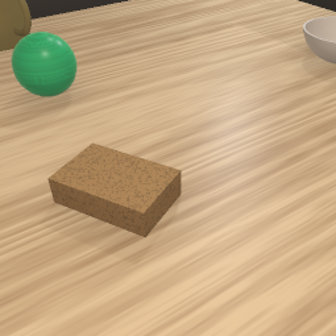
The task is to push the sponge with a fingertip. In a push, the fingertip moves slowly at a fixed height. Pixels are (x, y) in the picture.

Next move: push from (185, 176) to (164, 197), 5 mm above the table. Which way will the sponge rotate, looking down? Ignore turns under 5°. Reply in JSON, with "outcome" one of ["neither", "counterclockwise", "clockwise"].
{"outcome": "clockwise"}
